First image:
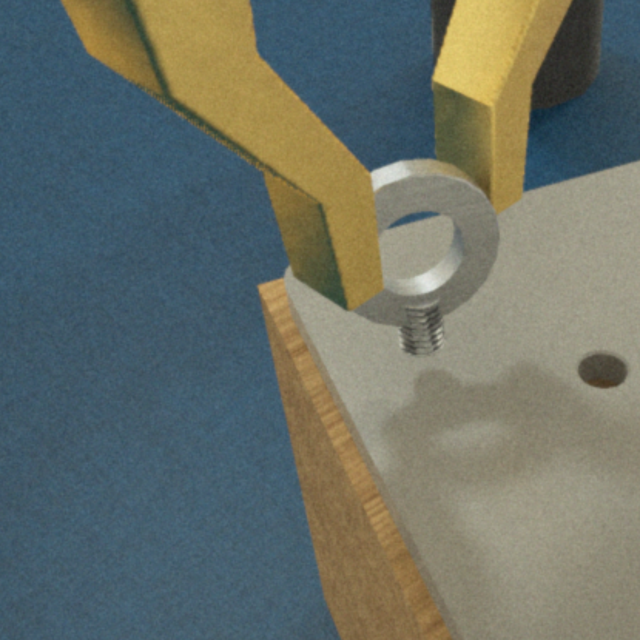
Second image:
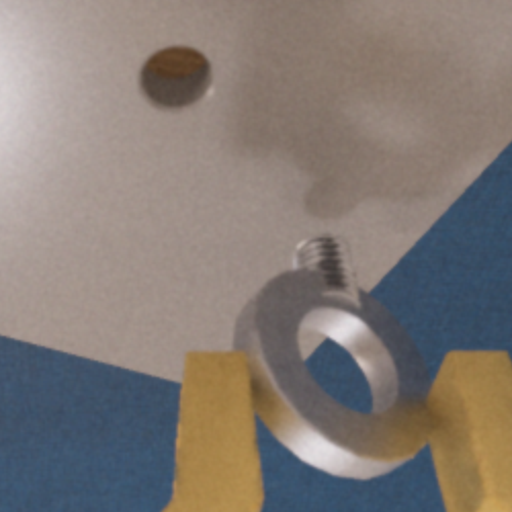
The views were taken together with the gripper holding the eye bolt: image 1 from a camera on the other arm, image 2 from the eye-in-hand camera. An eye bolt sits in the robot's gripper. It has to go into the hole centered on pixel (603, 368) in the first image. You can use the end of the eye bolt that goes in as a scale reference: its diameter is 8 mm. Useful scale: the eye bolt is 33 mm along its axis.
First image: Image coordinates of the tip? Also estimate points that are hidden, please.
[422, 343]
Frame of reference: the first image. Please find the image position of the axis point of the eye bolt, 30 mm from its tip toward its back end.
[408, 186]
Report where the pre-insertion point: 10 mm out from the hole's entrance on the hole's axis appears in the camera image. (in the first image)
[607, 325]
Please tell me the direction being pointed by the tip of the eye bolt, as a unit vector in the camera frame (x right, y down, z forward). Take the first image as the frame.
[0.02, 0.74, 0.68]
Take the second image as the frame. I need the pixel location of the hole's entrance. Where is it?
[177, 79]
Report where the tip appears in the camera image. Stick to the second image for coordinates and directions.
[322, 252]
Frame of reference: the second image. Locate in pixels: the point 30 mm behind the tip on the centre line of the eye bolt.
[345, 443]
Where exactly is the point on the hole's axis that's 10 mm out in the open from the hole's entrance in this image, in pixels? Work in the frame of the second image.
[181, 132]
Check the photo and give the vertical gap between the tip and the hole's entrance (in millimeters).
6.0 mm
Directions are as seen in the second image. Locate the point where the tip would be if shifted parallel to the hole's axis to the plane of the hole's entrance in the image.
[316, 221]
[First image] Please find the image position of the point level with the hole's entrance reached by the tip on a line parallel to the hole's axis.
[424, 369]
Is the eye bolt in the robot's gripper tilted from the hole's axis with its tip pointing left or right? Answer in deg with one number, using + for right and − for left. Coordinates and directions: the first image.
1
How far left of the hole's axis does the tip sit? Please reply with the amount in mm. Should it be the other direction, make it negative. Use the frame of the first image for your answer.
30.9
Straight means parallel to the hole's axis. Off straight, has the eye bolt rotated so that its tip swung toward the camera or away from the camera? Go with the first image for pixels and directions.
Toward the camera
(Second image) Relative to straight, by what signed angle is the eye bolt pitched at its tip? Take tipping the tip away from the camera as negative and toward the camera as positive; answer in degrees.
+3°
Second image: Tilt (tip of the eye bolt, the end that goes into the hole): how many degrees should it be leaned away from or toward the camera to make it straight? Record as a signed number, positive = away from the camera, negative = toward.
3°
